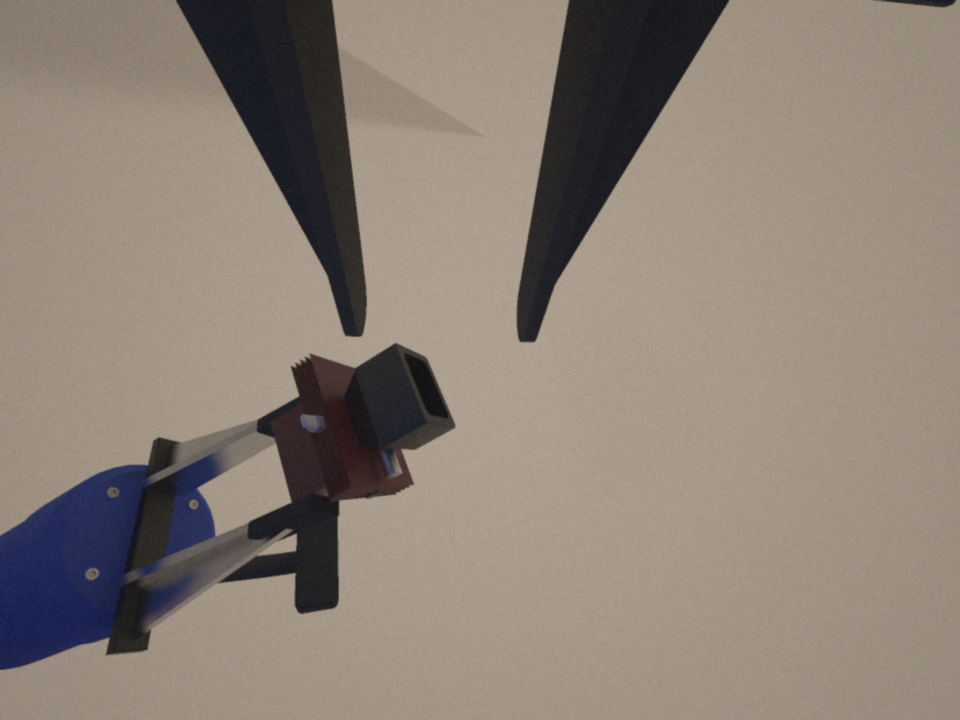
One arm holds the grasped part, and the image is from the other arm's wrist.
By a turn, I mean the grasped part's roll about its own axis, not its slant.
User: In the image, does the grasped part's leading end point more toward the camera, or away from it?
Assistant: Toward

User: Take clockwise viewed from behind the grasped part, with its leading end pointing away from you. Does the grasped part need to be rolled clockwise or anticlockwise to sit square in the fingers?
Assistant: Anticlockwise

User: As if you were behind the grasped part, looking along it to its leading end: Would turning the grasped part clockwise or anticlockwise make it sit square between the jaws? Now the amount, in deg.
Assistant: 15° anticlockwise
